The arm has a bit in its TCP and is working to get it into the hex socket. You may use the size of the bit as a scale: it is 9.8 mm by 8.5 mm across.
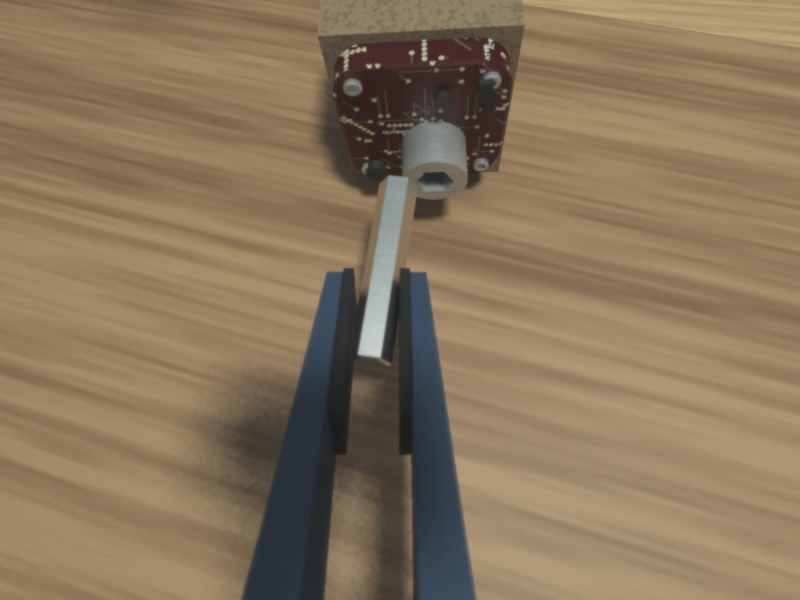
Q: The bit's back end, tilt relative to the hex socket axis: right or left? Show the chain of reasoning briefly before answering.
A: Tip at (398, 184)
30 mm back along its center line: (381, 292)
If it were straight, that would be at (398, 293)
The difference has a component of 17.3 px left
At about 4.25 px/mm, that's 17.3 / 4.25 = 4.1 mm
Its back end leans asin(4.1 / 30) = 8° that way, so its tip points right
Answer: left
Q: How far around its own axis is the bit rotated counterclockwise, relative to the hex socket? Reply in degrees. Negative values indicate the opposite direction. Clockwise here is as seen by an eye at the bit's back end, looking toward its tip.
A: -4
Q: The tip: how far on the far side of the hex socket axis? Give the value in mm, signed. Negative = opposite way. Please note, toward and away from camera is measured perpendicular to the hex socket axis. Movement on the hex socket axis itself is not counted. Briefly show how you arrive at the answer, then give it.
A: Tip at (398, 184), hex socket at (434, 181)
Gap along the axis ≈ 5.0 mm
Pushed straight in, it lands at (398, 167)
Its miss has a component of 15.0 px toward the camera
Scale that way ≈ 2.21 px/mm
Offset = 15.0 / 2.21 = 6.8 mm
Answer: -6.8
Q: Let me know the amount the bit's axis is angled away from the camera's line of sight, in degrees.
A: 57 degrees
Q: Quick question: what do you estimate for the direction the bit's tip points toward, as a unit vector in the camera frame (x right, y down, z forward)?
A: [0.14, -0.93, 0.35]
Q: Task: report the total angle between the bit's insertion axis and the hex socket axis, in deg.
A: 8 degrees
